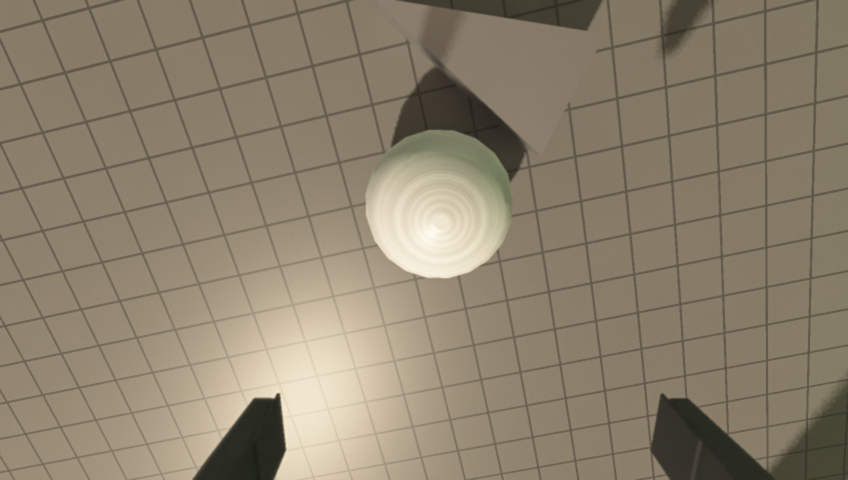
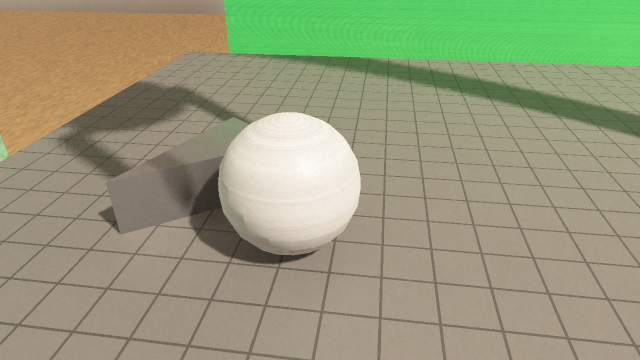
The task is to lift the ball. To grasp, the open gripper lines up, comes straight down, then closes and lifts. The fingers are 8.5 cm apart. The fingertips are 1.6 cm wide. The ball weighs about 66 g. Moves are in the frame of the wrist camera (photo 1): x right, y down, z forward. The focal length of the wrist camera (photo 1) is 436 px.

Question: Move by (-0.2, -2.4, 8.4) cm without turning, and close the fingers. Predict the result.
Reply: A finger catches its edge, and pushes it aside.

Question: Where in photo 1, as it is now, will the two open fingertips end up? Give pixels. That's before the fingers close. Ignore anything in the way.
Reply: (342, 282) and (543, 283)

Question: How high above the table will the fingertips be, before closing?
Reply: 3.4 cm

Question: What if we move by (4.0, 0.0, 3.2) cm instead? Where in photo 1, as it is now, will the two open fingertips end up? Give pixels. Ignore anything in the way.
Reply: (449, 378) and (732, 378)

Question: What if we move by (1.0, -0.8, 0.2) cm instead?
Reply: (328, 383) and (692, 383)

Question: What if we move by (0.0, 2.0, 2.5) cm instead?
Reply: (313, 455) and (609, 455)

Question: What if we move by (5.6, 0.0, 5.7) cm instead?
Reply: (489, 356) and (726, 356)

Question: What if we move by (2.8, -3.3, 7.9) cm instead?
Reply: (414, 261) and (621, 261)

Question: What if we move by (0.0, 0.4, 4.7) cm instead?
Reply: (328, 375) and (580, 375)
